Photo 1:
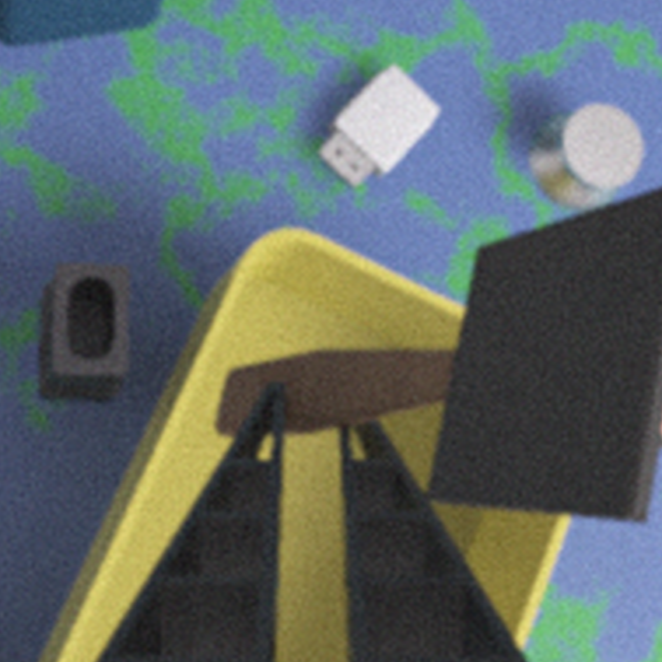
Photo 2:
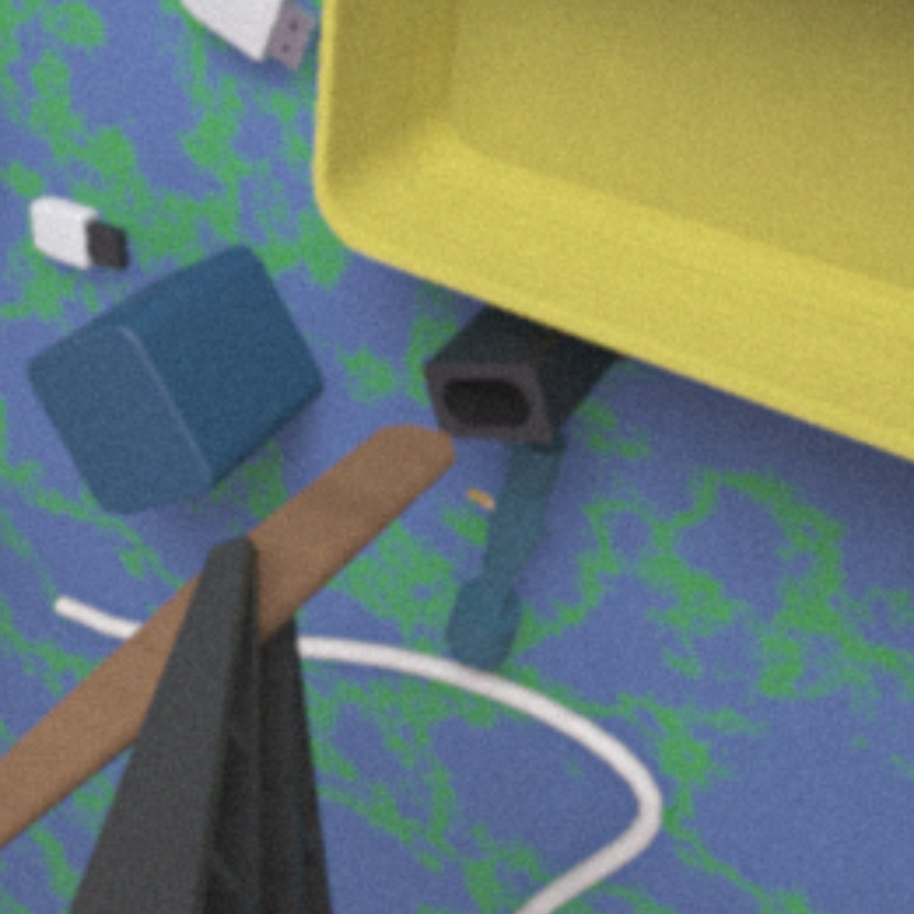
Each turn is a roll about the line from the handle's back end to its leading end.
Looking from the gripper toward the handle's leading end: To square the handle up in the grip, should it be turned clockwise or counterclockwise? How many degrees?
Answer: Counterclockwise, 14°

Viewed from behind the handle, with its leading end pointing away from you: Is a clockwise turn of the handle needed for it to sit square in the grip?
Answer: No
